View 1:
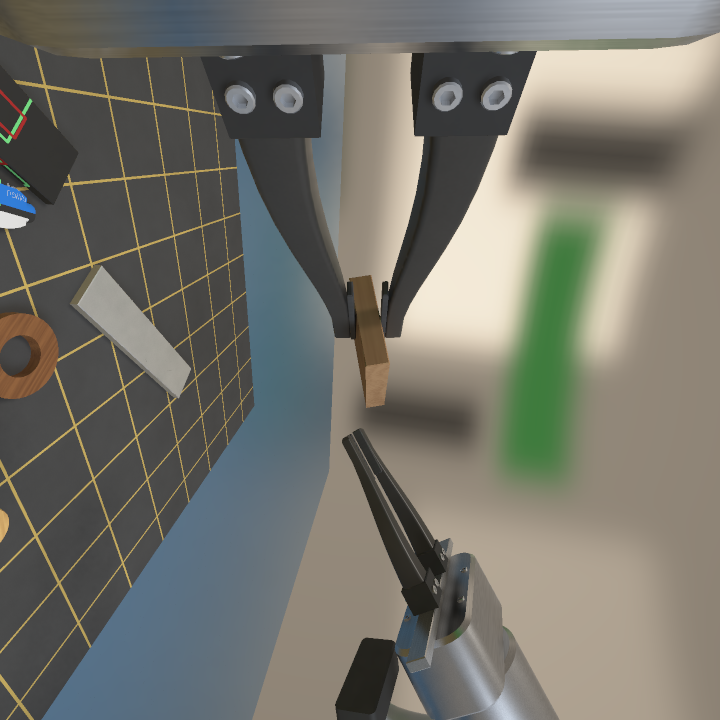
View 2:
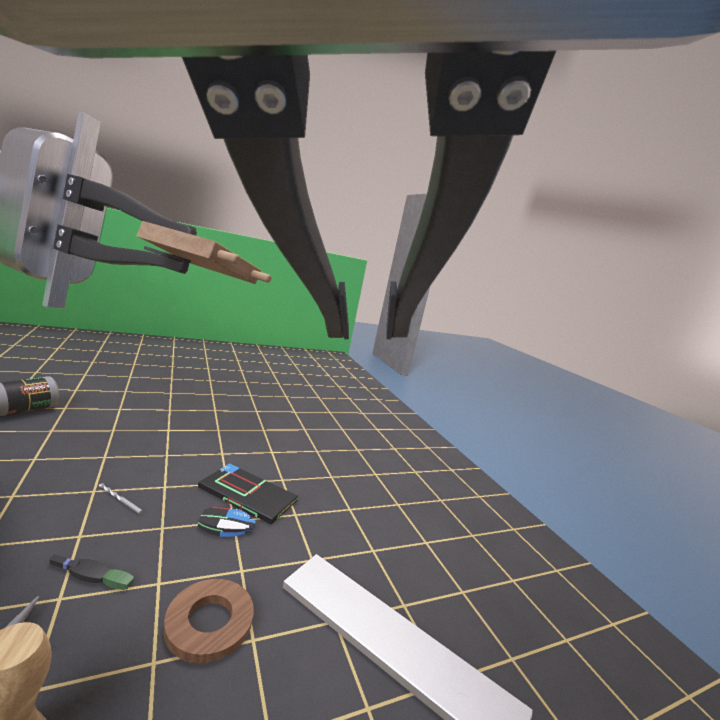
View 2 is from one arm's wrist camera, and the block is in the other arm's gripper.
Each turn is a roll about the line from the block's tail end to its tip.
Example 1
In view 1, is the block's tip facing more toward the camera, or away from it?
away
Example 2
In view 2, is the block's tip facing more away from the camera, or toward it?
toward
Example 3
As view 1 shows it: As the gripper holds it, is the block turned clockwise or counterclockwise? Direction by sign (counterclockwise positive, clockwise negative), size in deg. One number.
10
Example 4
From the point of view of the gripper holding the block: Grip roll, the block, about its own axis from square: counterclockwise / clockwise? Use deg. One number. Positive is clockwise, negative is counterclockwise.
-10
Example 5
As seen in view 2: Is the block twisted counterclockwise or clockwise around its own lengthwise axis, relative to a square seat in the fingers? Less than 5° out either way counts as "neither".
clockwise
